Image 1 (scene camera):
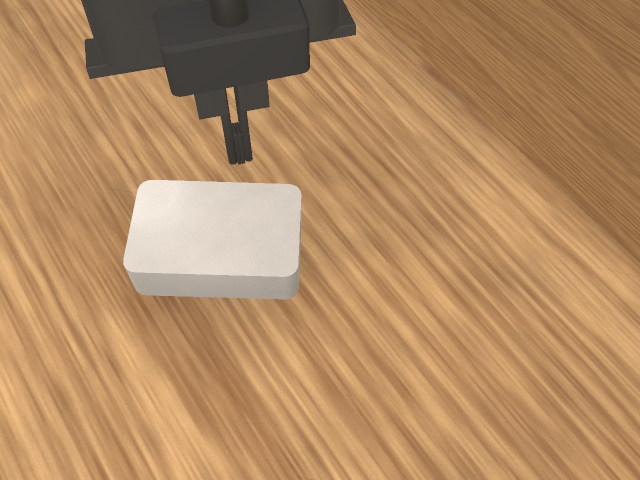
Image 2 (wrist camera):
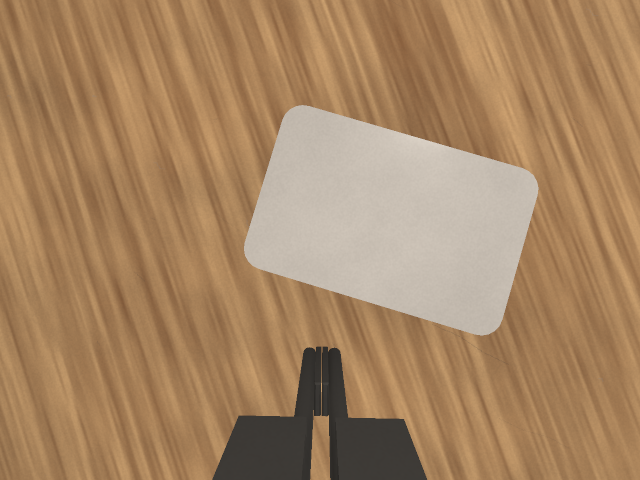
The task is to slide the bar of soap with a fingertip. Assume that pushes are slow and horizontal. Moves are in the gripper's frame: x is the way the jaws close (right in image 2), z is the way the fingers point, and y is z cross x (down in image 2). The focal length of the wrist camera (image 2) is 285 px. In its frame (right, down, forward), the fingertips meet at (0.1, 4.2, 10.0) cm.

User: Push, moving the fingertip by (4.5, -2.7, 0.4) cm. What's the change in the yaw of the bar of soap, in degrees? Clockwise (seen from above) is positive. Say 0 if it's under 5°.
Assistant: -20

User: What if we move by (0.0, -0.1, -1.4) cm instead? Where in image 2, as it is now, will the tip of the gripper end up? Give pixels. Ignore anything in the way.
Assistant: (321, 379)
